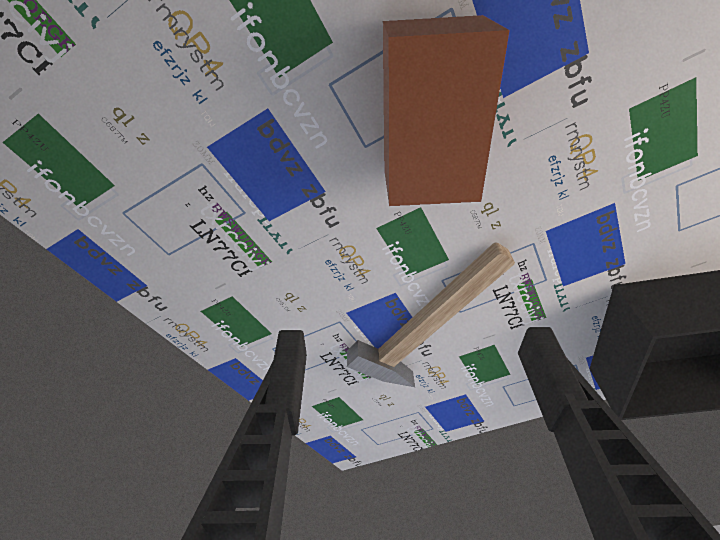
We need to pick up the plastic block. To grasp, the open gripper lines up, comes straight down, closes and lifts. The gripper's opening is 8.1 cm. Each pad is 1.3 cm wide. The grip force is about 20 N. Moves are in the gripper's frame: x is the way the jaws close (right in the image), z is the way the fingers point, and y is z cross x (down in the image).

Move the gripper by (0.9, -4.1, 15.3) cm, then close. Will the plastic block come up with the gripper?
No

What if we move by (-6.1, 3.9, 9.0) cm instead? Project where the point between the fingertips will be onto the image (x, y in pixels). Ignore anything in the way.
(290, 271)

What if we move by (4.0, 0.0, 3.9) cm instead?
(493, 274)

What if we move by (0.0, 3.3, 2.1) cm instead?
(402, 353)

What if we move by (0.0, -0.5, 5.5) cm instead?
(401, 244)

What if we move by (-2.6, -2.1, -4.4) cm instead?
(336, 420)

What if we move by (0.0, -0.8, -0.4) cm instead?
(416, 335)

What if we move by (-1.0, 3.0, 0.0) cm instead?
(383, 388)

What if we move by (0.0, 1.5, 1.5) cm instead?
(406, 338)
